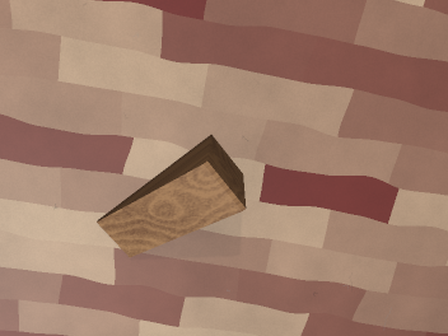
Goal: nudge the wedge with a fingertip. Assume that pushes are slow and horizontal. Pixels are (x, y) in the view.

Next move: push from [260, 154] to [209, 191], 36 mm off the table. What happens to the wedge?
It slides along with almost no turn.

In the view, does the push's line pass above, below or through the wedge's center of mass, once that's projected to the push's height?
Through it

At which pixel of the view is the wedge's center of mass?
[183, 196]
